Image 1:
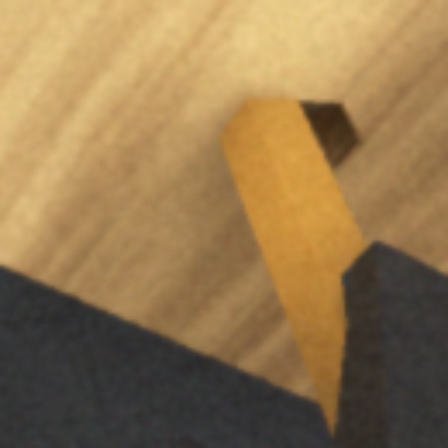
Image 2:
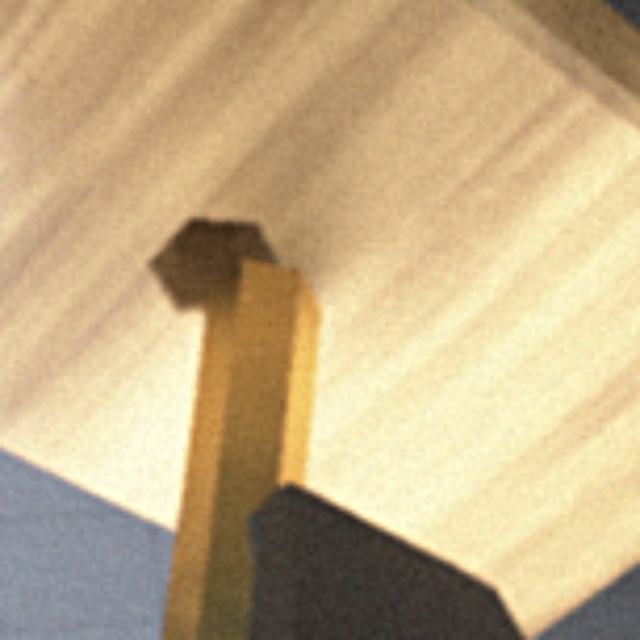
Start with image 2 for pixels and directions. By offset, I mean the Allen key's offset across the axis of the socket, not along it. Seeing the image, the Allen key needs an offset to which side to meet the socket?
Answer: The left
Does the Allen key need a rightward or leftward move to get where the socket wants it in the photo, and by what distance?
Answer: Leftward, 3.2 mm
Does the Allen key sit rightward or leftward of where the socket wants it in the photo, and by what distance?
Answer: Rightward, 3.2 mm
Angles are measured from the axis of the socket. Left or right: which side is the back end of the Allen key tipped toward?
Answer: Left
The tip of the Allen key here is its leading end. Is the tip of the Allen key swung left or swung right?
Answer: It's swung right.
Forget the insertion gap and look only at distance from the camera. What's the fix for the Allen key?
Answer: Move it toward the camera.
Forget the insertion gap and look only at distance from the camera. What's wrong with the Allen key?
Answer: Too far from the camera.
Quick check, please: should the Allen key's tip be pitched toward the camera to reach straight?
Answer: No
